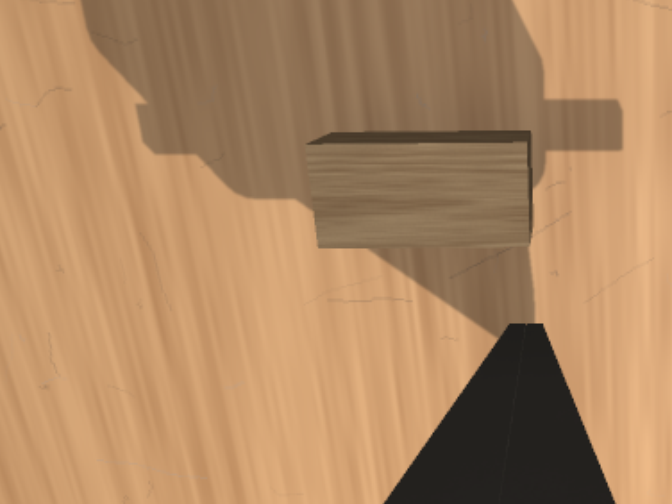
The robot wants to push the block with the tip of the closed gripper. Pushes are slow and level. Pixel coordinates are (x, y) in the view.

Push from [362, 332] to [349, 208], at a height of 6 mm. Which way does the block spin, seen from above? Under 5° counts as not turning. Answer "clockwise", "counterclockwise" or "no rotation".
clockwise
